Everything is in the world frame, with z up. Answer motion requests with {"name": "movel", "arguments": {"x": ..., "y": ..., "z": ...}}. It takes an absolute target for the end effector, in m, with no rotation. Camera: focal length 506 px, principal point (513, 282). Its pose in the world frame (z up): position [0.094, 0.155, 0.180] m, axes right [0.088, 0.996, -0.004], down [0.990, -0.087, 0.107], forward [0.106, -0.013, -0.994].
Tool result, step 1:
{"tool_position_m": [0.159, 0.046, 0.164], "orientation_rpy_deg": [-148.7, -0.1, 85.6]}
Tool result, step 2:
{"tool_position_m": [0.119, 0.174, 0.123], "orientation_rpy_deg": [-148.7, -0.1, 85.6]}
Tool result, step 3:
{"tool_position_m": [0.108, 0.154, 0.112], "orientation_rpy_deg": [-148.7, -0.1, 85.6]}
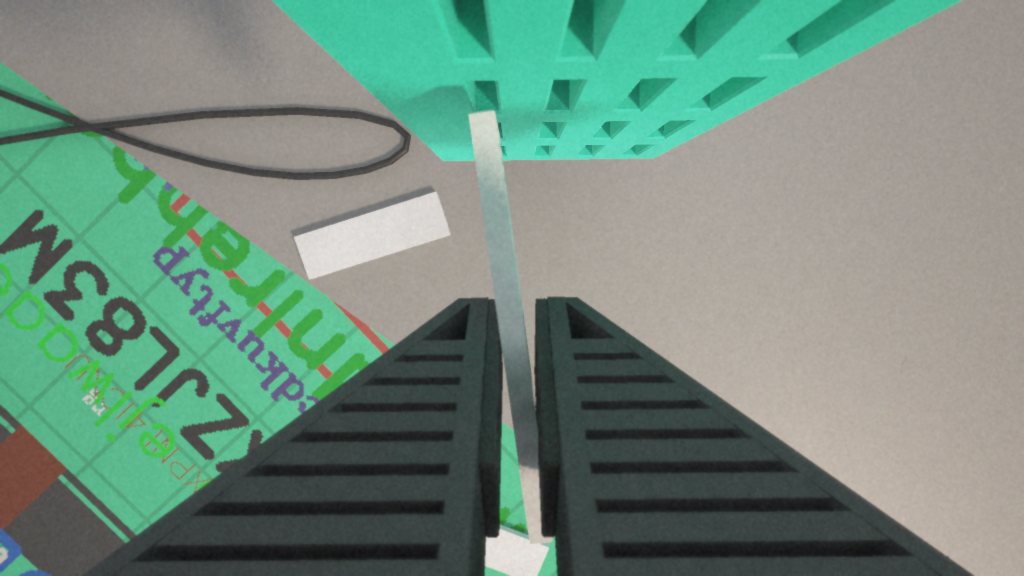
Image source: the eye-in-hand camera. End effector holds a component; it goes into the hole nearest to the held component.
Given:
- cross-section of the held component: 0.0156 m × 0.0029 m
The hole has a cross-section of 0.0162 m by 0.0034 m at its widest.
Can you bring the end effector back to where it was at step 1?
{"name": "movel", "arguments": {"x": 0.159, "y": 0.046, "z": 0.164}}
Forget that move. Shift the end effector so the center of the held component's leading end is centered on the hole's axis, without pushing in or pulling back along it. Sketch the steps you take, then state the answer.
Now at [0.108, 0.154, 0.112]
Move by [0.000, 0.000, -0.003]
x: 0.108 + 0.000 = 0.108
y: 0.154 + 0.000 = 0.154
z: 0.112 - 0.003 = 0.109
=> {"name": "movel", "arguments": {"x": 0.108, "y": 0.154, "z": 0.109}}
